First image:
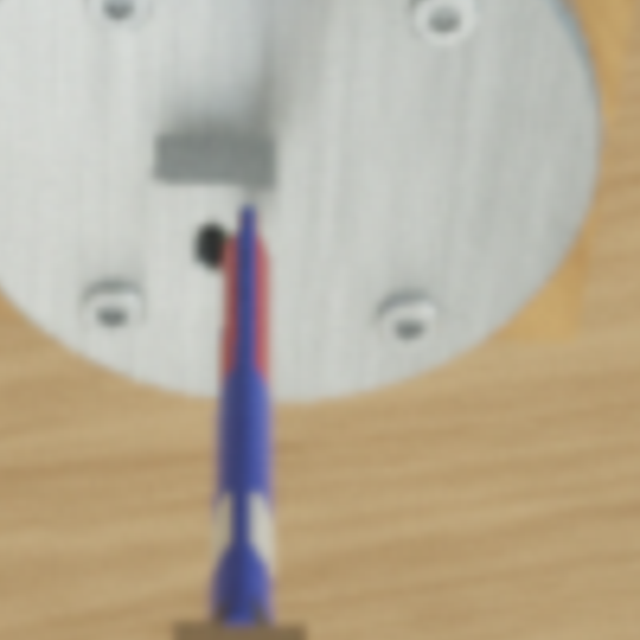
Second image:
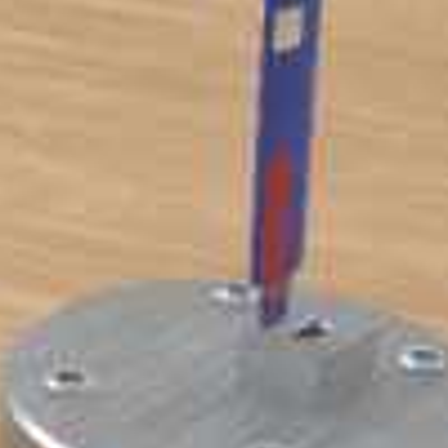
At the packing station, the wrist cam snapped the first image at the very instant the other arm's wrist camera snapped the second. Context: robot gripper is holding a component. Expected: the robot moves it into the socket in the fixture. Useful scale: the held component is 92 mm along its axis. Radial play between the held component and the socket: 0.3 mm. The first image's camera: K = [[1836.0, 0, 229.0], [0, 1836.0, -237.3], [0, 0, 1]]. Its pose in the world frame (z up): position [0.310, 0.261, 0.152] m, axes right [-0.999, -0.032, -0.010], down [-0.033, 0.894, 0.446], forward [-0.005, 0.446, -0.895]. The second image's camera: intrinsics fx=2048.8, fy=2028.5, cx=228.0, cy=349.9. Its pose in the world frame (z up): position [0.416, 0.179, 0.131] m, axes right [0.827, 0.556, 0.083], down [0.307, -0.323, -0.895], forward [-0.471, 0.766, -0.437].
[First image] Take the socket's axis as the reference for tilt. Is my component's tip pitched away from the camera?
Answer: Yes.
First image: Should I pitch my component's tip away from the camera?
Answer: No.
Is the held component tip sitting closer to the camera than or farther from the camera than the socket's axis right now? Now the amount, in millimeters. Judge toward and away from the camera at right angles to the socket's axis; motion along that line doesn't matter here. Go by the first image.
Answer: 4 mm closer
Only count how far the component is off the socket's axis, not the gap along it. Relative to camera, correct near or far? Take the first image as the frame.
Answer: Far
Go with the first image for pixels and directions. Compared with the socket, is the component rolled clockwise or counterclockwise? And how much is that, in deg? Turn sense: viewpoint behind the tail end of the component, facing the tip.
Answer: Hard to tell from this view: probably between 10 deg clockwise and 25 deg counterclockwise. I'd look again from closer, or from another side.
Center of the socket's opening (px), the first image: [211, 248]
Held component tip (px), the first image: [247, 228]
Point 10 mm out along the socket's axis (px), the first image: [209, 331]
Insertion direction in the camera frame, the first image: [0.01, -0.45, 0.89]
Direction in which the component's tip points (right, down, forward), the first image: [0.02, -0.36, 0.93]
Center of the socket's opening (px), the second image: [311, 330]
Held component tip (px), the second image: [273, 319]
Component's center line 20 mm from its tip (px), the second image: [282, 166]
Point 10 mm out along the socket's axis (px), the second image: [319, 253]
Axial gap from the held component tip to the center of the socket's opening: 2 mm
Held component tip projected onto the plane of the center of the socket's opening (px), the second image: [271, 333]
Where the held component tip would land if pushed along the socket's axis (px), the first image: [247, 213]
